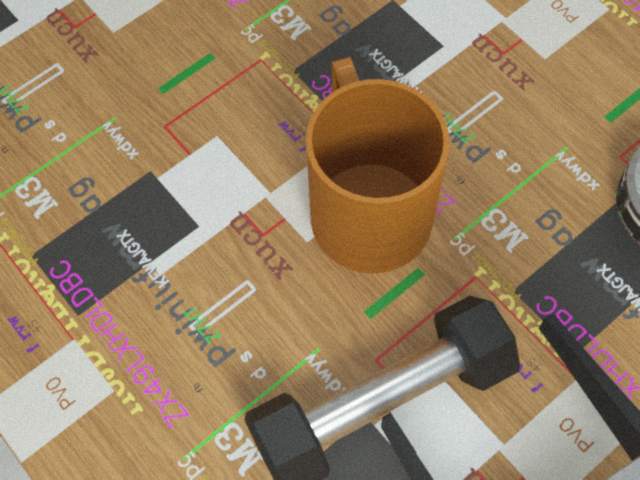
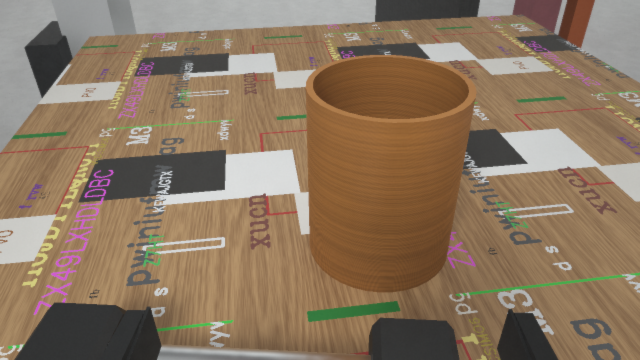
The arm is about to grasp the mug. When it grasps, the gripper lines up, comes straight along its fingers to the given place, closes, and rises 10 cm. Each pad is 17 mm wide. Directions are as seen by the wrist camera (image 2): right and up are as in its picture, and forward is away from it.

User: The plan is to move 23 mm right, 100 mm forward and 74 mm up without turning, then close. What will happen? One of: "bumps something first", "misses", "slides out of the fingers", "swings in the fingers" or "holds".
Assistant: holds

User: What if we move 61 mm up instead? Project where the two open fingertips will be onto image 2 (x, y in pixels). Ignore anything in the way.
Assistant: (156, 113) and (502, 113)
